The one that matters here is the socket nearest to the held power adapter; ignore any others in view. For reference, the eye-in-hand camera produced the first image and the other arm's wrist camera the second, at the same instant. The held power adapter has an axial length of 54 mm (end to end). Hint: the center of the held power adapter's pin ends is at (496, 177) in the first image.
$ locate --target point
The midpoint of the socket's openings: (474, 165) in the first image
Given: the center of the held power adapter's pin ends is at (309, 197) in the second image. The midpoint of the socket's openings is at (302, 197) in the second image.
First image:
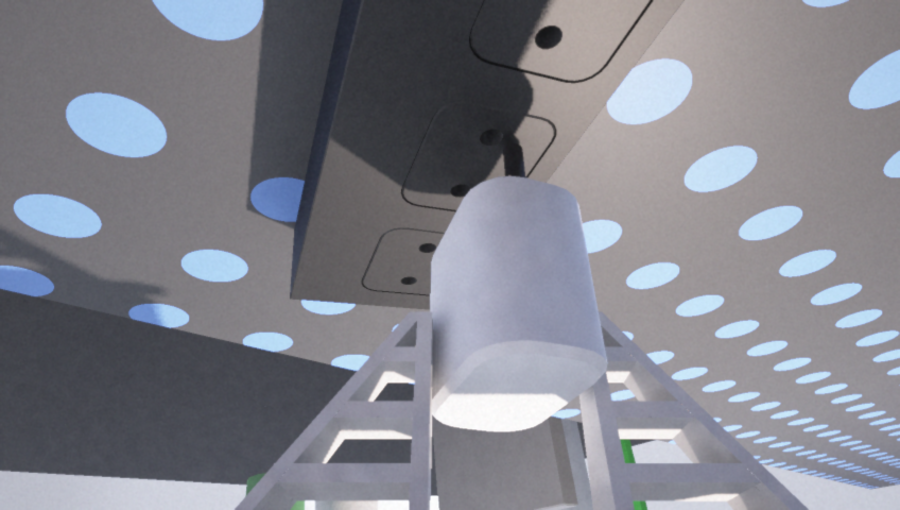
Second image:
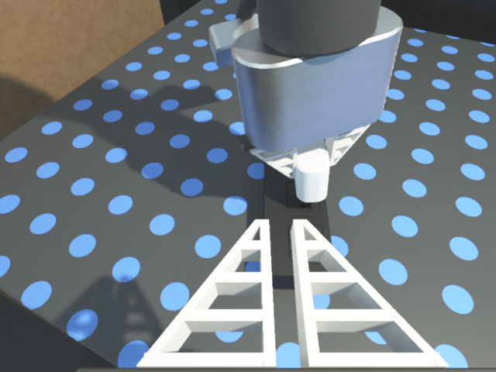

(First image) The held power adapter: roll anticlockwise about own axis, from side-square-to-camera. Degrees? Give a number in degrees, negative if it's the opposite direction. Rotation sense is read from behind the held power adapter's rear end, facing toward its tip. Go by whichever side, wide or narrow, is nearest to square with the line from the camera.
-25.2

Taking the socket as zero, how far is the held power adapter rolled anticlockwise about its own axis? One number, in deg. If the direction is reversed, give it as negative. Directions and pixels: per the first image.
1.1

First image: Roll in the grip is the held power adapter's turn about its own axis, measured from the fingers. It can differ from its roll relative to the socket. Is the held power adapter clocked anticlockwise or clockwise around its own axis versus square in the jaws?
clockwise

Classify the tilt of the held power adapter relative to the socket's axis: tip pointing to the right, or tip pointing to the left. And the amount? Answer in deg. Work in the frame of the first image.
right, 4.6 degrees

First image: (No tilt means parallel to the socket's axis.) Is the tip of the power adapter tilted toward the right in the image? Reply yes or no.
yes

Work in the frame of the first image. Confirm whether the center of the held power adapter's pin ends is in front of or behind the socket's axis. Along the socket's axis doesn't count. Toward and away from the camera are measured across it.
behind

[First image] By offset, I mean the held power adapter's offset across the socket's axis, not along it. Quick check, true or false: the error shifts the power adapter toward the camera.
False

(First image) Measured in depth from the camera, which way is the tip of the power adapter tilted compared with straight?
Away from the camera

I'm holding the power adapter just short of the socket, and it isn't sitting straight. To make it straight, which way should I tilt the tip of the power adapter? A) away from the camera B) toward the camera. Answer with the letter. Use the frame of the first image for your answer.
B
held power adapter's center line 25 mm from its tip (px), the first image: (502, 263)
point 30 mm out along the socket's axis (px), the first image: (492, 277)
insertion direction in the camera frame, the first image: [-0.09, -0.84, 0.53]
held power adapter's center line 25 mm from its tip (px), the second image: (310, 178)
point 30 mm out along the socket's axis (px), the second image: (307, 174)
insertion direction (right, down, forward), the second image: [0.01, 0.63, 0.78]
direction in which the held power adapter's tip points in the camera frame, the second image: [0.12, 0.65, 0.75]
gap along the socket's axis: 1.1 mm
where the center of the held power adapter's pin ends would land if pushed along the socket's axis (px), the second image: (309, 198)
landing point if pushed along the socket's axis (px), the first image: (495, 173)

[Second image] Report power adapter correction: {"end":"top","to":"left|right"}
{"end":"top","to":"right"}

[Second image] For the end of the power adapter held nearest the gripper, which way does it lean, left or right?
left
